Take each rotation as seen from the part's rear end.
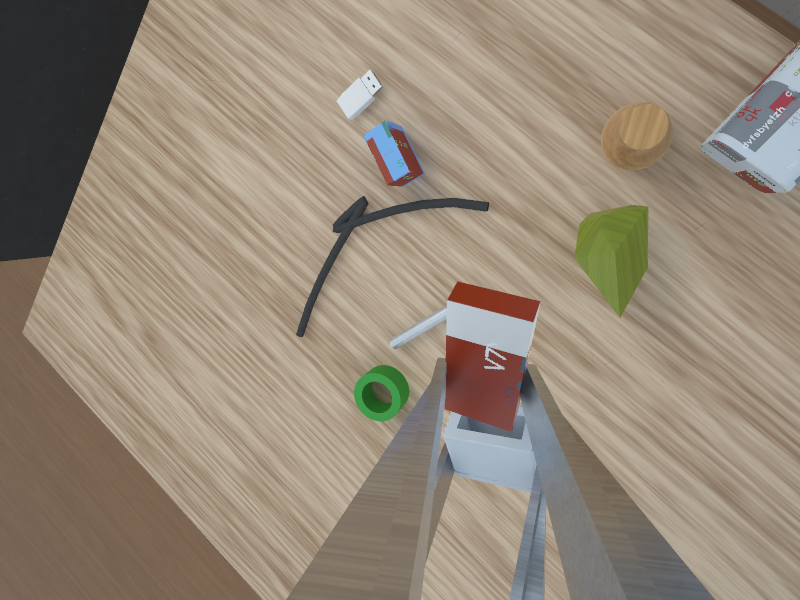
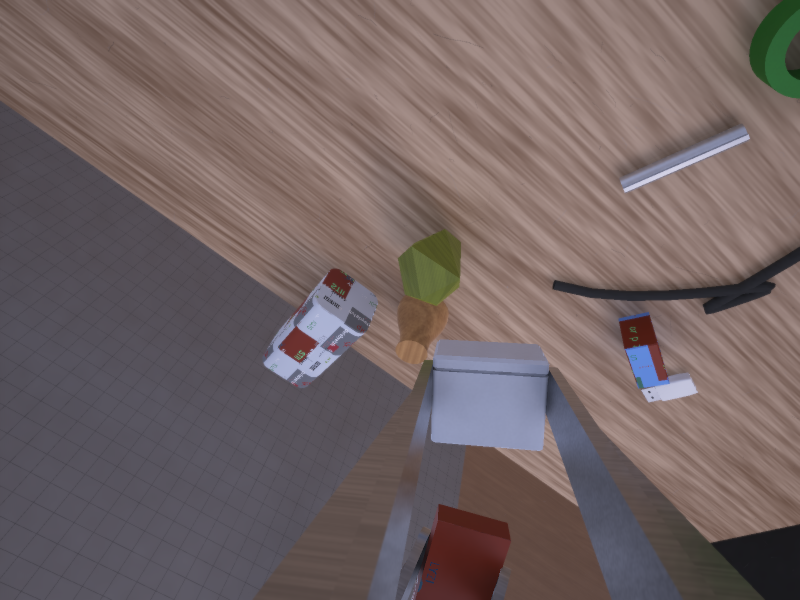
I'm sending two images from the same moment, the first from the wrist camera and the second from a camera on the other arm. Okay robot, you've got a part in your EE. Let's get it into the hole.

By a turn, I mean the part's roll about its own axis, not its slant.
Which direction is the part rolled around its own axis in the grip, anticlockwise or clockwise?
Clockwise
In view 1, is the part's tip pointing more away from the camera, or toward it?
Away
